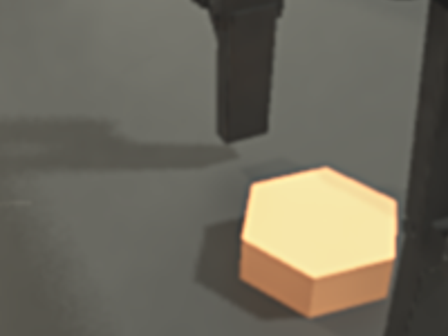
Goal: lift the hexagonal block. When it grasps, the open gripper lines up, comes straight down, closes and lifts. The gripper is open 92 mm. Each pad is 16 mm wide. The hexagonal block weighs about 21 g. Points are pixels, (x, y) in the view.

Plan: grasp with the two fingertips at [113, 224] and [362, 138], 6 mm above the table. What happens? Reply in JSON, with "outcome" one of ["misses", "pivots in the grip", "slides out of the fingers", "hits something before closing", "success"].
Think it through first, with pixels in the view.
Way in: clear.
Between the pads: nothing. They close 6 mm to the side of it.
Answer: {"outcome": "misses"}
